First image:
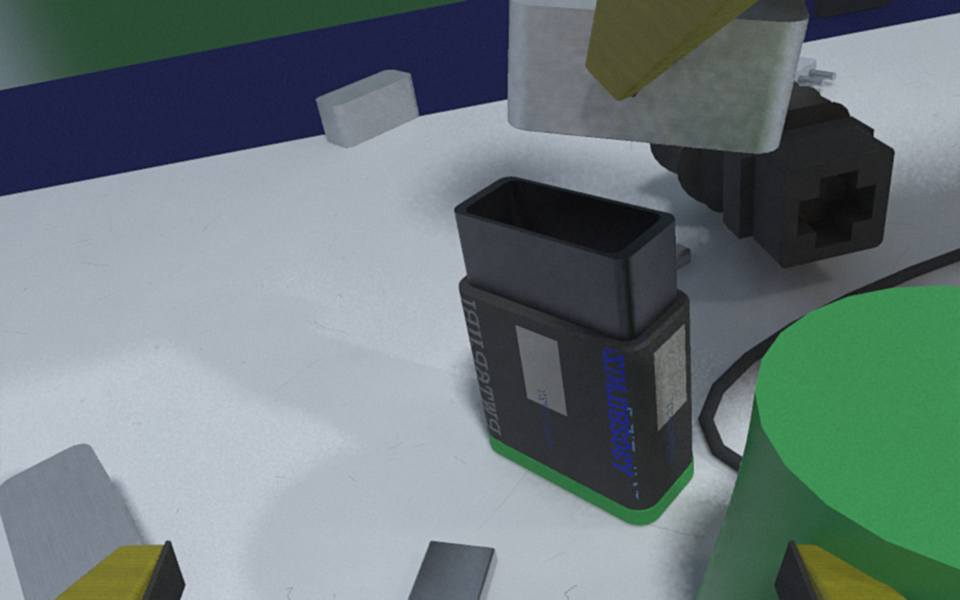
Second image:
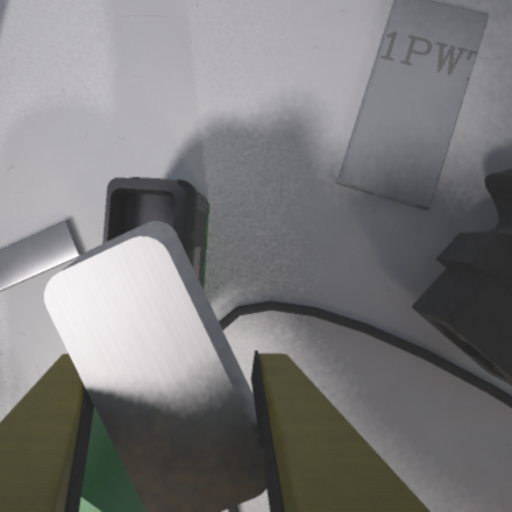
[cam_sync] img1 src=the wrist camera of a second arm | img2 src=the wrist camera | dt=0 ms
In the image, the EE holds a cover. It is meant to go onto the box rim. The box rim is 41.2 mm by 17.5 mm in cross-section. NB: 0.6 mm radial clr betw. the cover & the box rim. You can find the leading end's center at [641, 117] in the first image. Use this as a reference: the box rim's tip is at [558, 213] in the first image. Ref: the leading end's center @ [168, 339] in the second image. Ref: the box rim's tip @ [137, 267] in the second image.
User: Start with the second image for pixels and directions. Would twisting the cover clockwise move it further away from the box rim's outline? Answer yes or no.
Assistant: No
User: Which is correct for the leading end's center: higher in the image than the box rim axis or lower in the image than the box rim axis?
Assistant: Lower
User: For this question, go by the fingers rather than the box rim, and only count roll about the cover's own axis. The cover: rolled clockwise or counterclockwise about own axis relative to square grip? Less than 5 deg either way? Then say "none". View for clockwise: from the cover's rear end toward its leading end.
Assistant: Counterclockwise
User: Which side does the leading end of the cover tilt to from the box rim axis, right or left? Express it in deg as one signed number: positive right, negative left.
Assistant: -4
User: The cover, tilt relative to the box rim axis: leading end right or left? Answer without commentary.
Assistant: Left
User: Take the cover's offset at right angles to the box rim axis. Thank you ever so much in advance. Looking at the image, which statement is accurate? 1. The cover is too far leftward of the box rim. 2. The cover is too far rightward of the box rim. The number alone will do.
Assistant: 2
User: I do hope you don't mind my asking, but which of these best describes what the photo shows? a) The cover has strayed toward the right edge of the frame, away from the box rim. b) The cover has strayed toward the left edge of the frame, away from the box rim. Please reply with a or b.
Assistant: a
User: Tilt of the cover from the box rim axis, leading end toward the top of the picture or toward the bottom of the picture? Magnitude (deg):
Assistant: Up, 8 deg
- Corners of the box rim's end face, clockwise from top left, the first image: [448, 210], [506, 174], [681, 215], [624, 262]
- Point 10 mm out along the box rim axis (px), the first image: [552, 163]
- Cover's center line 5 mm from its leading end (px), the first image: [645, 89]
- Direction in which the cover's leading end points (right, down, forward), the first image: [0.00, 0.81, 0.58]
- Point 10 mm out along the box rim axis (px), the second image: [127, 269]
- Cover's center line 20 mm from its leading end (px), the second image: [157, 384]
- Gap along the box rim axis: 16.3 mm
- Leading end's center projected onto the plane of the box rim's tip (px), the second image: [178, 325]
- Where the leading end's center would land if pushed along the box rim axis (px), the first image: [645, 201]
